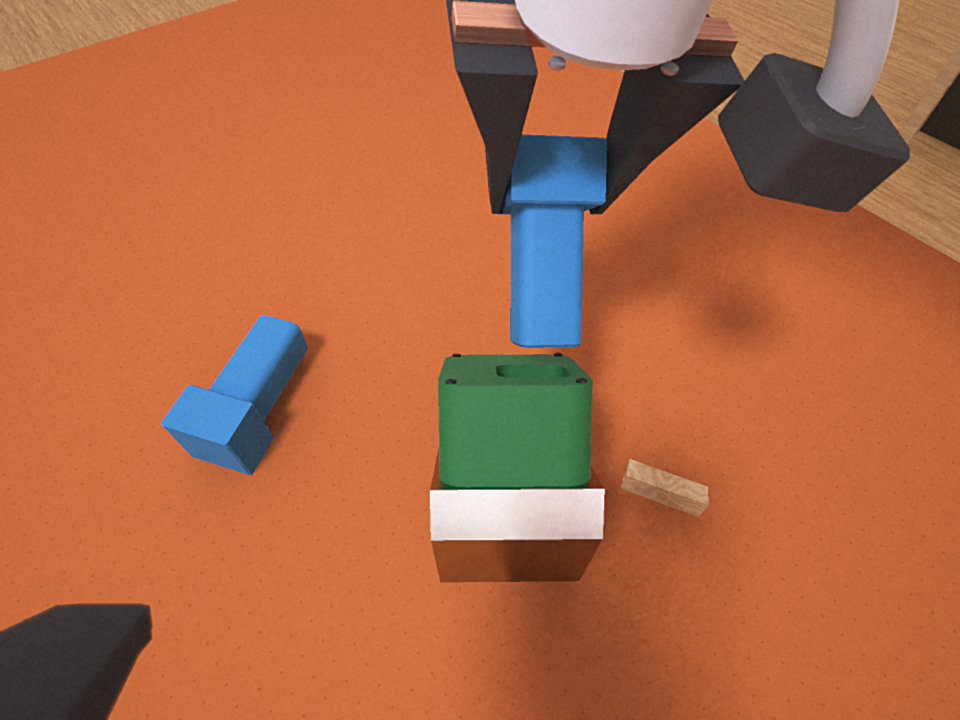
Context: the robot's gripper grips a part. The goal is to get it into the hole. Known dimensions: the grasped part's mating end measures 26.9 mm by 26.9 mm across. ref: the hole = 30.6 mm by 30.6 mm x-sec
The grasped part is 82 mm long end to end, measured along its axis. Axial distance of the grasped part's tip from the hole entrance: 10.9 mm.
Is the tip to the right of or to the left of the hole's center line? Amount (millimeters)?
Right, 5.4 mm
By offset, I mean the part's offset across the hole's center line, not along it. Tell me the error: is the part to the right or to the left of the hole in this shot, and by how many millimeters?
To the right, 5.4 millimeters
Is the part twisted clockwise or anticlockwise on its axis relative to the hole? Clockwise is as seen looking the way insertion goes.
Anticlockwise
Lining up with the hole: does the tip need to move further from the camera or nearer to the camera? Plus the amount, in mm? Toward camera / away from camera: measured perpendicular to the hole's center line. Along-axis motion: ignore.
Hard to tell from this view: somewhere between 10.0 mm nearer and 0.0 mm. A closer look or another angle would help.
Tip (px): (544, 344)
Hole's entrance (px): (531, 370)
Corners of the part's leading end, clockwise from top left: (511, 342), (563, 341), (581, 346), (523, 348)
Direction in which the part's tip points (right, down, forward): [0.00, 0.99, 0.13]
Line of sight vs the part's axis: 84 deg
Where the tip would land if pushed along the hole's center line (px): (544, 369)
